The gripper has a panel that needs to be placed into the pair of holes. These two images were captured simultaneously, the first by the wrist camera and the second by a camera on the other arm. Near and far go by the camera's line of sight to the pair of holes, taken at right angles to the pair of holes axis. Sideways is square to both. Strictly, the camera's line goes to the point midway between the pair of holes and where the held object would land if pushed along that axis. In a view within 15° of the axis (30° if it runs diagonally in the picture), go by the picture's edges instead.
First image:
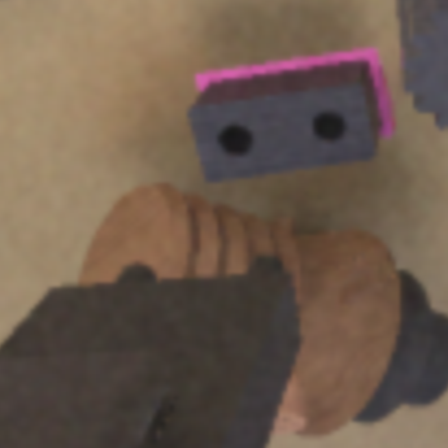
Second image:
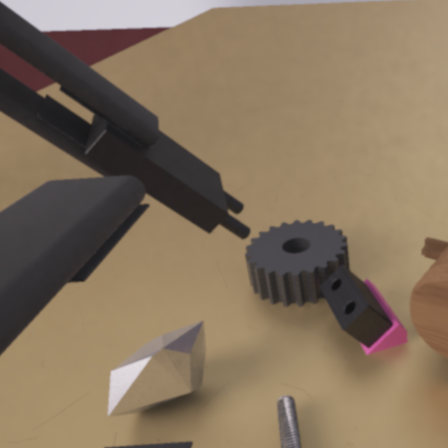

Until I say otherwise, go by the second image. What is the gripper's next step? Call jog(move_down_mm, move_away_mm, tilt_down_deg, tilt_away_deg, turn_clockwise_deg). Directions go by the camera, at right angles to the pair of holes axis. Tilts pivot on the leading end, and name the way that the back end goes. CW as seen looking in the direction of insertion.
jog(-1.0, 2.1, -3, -1, -5)
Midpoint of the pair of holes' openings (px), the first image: (282, 134)
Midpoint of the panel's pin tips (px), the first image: (203, 272)
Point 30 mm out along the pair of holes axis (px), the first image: (258, 186)
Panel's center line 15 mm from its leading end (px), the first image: (179, 313)
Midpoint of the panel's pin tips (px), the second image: (243, 221)
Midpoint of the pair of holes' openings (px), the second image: (342, 295)
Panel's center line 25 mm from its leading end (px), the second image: (195, 189)
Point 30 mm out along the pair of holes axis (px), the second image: (301, 263)
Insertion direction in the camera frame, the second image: [0.62, 0.56, 0.55]
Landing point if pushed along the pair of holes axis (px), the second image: (343, 298)
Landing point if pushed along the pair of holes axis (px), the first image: (271, 133)

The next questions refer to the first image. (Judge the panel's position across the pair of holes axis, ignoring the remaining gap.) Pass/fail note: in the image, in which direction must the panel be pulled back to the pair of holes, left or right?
Right

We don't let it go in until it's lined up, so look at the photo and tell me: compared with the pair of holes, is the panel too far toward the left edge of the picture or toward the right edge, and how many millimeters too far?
Toward the left edge, 2 mm
